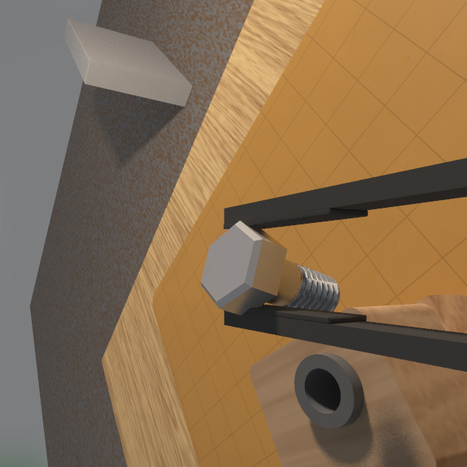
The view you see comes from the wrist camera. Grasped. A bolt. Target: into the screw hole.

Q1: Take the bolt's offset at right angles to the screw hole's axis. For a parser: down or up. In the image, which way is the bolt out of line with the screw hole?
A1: up

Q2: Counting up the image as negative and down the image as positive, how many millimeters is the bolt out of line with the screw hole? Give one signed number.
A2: -33.4 mm

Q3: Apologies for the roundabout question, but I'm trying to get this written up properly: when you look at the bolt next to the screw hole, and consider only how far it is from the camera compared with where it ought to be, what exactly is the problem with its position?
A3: It's too close to the camera

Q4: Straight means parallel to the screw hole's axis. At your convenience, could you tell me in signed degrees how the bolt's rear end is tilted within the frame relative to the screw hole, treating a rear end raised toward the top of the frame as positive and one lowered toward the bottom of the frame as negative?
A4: +16°

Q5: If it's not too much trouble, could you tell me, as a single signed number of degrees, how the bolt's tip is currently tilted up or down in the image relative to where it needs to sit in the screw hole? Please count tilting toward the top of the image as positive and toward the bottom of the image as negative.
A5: -16°

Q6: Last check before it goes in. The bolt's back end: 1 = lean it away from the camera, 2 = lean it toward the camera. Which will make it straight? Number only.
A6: 1

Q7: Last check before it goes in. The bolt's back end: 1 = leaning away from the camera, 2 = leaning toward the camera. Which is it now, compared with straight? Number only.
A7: 2
